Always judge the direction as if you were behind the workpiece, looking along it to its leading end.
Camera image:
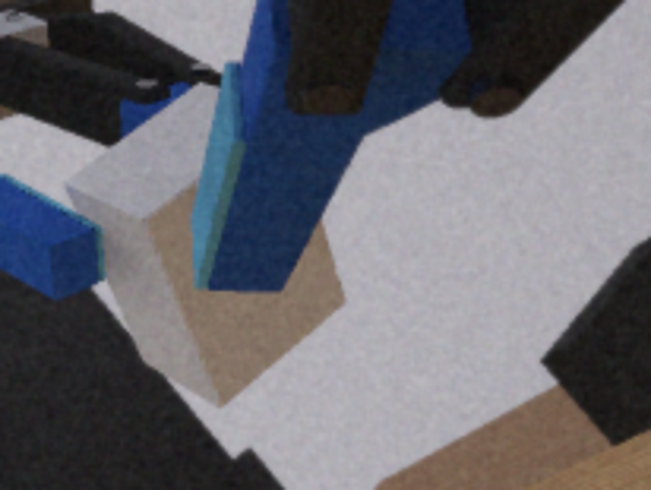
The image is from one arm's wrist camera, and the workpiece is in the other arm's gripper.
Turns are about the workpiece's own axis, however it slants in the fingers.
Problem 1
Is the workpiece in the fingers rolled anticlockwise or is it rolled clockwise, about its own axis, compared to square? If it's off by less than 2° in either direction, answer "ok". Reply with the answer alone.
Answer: clockwise
